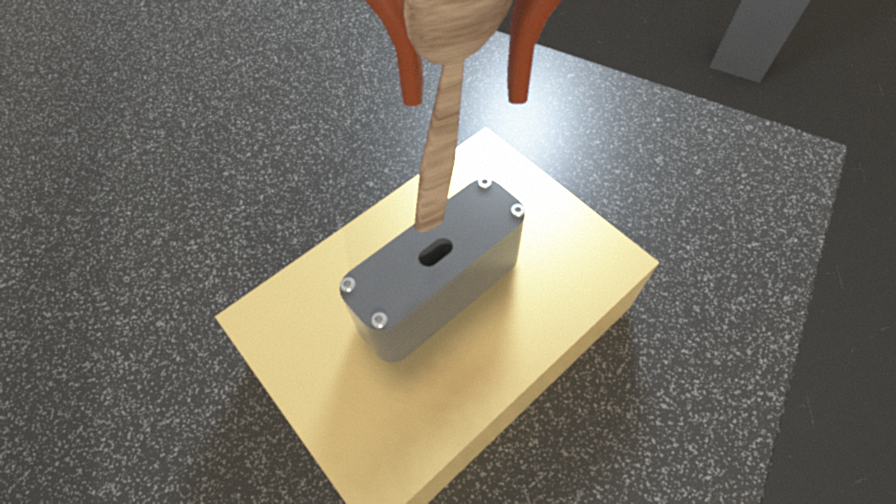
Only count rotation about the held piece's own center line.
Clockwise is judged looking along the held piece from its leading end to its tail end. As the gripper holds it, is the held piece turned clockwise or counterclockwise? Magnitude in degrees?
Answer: 27 degrees clockwise
